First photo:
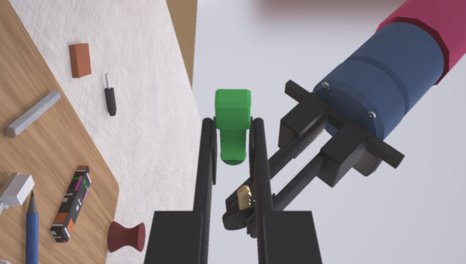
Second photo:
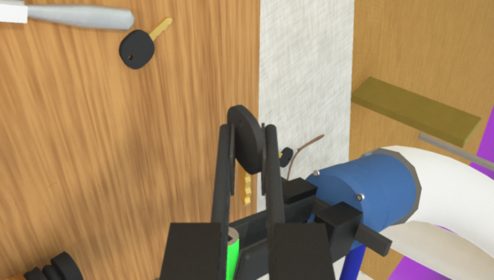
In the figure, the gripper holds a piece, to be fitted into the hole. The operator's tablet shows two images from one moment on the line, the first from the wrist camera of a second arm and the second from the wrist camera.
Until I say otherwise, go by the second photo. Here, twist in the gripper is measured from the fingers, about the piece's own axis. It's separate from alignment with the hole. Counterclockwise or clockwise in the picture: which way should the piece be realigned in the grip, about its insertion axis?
clockwise

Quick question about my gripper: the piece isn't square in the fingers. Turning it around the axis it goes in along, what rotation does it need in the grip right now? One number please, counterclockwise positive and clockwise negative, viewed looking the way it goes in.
-29°

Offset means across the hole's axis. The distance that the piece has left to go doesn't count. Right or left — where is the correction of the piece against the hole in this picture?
Left

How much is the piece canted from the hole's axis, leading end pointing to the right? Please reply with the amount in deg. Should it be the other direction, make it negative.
1

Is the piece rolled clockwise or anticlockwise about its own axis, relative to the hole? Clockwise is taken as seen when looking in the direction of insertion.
clockwise

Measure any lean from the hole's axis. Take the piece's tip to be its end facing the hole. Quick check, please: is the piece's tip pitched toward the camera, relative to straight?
No

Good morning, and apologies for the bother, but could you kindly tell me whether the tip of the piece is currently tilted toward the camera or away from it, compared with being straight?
Away

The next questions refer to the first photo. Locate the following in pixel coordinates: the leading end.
[244, 187]

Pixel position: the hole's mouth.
[233, 154]

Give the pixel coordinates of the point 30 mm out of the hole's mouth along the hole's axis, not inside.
[233, 185]

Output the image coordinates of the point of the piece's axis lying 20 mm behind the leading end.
[244, 204]

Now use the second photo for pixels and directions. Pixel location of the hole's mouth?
[225, 236]

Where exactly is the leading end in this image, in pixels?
[245, 203]

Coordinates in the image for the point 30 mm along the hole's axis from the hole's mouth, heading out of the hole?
[225, 187]

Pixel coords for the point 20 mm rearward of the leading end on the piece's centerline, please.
[245, 170]

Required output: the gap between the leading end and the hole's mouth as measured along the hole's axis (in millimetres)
19

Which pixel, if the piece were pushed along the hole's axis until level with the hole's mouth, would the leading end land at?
[244, 234]

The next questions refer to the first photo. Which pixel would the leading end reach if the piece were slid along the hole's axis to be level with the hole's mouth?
[245, 166]

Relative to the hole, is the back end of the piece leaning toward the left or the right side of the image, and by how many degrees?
Toward the right side, 2 degrees

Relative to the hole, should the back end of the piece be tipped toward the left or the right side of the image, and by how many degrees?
Toward the left side, 2 degrees
